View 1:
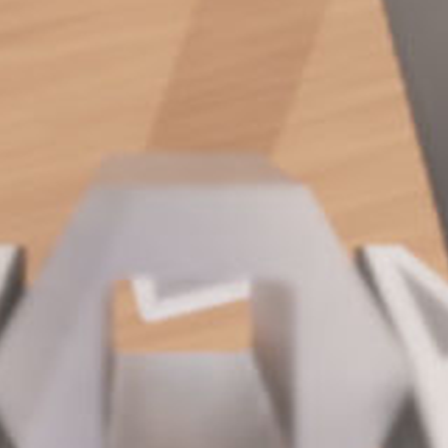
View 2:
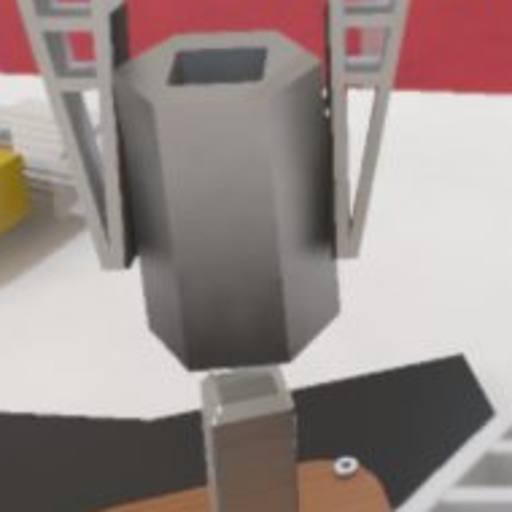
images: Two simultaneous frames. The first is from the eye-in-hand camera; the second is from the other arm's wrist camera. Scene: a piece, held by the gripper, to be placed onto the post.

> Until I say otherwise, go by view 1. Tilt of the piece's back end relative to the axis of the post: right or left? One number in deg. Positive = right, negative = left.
2
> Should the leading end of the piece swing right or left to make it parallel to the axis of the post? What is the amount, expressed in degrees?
Right, 2 degrees
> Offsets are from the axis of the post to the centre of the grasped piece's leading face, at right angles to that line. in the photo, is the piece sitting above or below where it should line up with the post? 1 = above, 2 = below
2
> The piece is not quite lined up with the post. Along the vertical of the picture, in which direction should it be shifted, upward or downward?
Upward
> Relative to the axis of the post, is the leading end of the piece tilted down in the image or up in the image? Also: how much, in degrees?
0 degrees
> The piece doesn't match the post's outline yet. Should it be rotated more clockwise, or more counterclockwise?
It should be rotated more counterclockwise.
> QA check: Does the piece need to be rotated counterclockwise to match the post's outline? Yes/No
Yes
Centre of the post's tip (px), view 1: (187, 250)
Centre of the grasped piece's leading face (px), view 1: (182, 283)
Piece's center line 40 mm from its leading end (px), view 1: (196, 365)
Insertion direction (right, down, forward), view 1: [0.00, 0.07, 1.00]
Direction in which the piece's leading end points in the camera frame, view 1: [-0.03, 0.06, 1.00]
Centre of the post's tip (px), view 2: (245, 383)
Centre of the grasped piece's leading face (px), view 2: (246, 322)
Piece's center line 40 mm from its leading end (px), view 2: (221, 93)
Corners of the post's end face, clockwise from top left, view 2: (206, 372), (272, 358), (285, 395), (217, 410)
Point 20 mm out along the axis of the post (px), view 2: (238, 277)
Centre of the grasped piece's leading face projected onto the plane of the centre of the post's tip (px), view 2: (249, 375)
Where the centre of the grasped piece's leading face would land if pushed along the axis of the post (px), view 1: (182, 270)
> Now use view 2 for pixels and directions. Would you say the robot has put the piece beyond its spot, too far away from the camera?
Yes
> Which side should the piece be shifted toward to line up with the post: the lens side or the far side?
the lens side
